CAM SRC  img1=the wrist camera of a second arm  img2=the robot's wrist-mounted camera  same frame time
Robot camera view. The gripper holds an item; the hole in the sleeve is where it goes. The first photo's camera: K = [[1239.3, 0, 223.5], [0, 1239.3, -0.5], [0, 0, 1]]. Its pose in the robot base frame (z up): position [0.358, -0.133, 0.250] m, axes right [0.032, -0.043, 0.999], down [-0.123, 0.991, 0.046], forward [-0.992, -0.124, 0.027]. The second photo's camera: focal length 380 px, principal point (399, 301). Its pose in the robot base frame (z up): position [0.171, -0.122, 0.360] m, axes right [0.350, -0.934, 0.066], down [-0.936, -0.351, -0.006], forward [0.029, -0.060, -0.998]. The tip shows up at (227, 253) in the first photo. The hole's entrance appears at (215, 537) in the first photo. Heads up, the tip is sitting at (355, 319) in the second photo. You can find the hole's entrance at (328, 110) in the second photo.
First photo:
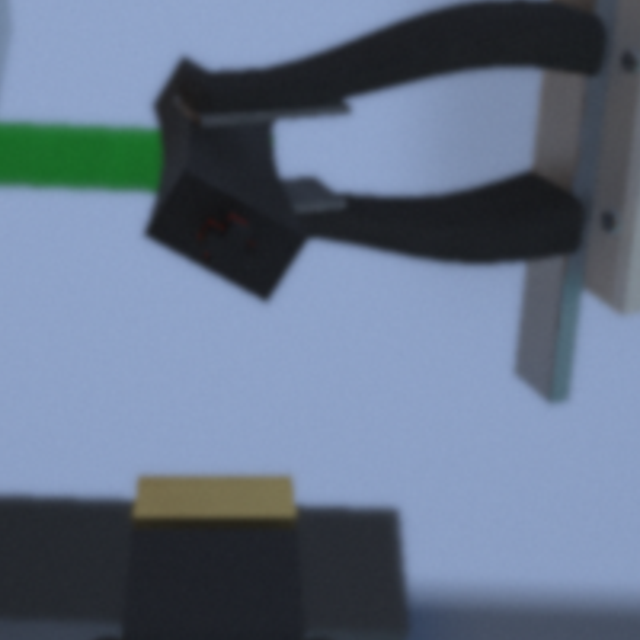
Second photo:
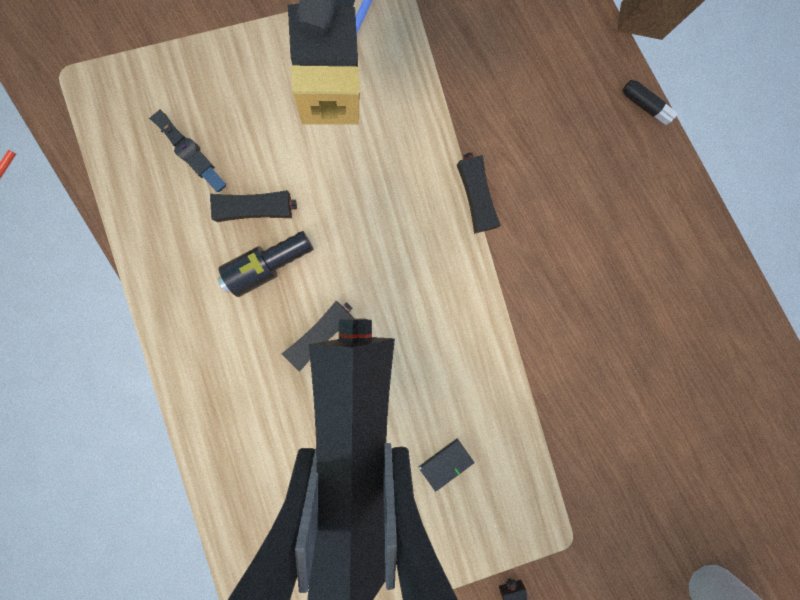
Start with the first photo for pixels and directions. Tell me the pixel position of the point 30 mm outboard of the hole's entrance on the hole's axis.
(216, 378)
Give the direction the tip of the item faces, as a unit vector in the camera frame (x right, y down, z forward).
[0.04, 0.22, -0.97]
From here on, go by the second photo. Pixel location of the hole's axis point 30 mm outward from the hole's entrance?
(334, 220)
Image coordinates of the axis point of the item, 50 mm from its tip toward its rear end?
(352, 505)
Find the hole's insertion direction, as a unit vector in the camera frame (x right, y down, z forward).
[-0.06, -1.00, 0.01]
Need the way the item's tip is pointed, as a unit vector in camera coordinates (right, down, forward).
[0.02, -1.00, -0.01]
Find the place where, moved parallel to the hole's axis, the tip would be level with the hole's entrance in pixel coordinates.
(343, 107)
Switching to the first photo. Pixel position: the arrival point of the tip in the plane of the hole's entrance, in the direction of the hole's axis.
(229, 506)
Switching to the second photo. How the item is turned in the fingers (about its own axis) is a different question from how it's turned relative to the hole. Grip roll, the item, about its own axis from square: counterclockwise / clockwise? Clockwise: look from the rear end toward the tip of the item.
Counterclockwise
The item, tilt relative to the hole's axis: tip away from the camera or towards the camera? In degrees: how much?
Towards, 2 deg
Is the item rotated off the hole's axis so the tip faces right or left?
Right
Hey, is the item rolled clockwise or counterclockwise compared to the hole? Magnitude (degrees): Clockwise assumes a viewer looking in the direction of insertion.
Counterclockwise, 31 deg
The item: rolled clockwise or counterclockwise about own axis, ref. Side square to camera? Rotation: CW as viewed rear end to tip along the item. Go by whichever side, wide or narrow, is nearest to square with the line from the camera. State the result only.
Counterclockwise
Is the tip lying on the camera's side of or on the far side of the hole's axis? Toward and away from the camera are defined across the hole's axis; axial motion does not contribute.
Camera's side
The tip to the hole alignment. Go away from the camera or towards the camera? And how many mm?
Away, 2 mm
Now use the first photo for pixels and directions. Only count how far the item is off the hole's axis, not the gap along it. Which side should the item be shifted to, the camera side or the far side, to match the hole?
The far side, 4 mm.
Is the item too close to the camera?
Yes.
